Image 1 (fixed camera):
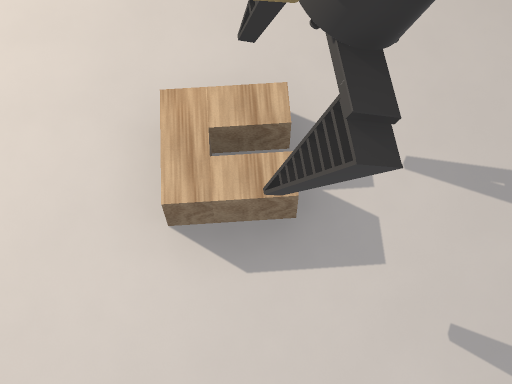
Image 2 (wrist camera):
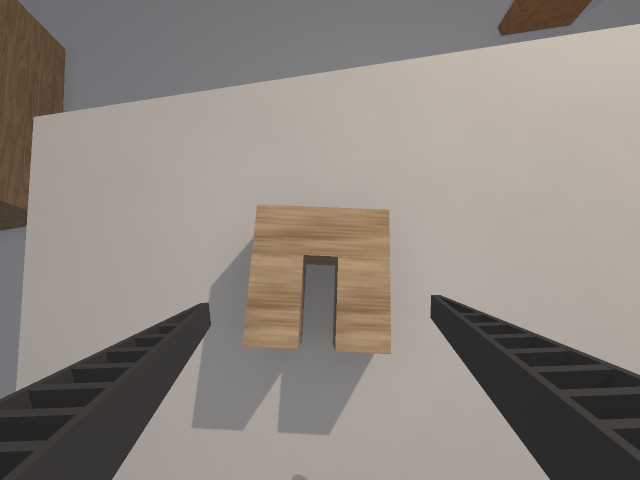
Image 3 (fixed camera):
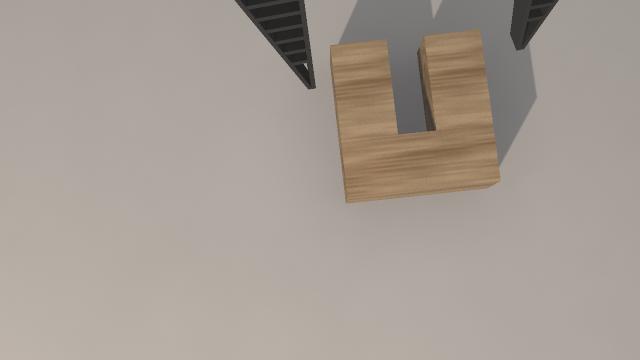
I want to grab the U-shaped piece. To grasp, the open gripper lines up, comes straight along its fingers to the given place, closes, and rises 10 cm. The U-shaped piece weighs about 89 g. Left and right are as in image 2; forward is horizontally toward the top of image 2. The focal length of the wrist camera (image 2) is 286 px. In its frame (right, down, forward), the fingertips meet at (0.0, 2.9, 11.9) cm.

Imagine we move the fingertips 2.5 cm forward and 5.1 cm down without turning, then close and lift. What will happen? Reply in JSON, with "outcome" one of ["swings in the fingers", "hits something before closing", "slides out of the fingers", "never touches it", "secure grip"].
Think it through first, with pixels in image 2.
Open fingertips: (244, 270) and (395, 265)
Their height above the table: 0.9 cm
Way in: clear.
The fingers overlap it by 2.8 cm from their tips.
Width at the pads: 7.5 cm
Once gripped, the pads press on it head-on.
Weight: about 89 g
Center of mass: (320, 273)
The pads can hold that.
Answer: {"outcome": "secure grip"}

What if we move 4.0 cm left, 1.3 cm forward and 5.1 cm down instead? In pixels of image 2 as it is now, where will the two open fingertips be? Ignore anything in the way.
(177, 289) and (330, 284)

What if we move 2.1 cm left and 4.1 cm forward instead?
(170, 219) and (374, 212)

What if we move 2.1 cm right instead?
(260, 314) and (481, 306)
